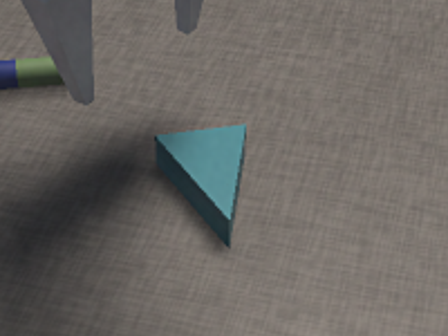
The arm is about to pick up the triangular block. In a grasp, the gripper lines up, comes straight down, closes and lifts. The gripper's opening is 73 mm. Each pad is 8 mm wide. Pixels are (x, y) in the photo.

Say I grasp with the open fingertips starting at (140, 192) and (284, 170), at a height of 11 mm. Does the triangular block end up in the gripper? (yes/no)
yes
